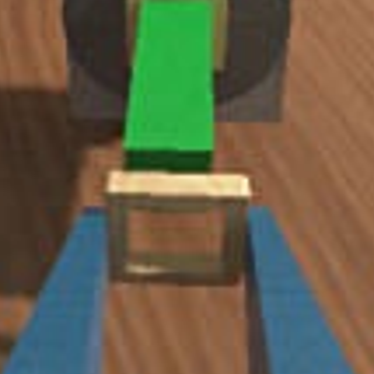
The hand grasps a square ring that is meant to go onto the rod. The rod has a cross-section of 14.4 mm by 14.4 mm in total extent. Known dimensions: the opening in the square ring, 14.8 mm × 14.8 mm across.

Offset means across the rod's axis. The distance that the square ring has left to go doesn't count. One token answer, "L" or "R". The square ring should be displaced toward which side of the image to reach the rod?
L
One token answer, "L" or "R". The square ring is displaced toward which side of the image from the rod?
R
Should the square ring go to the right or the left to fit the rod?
It should go to the left.
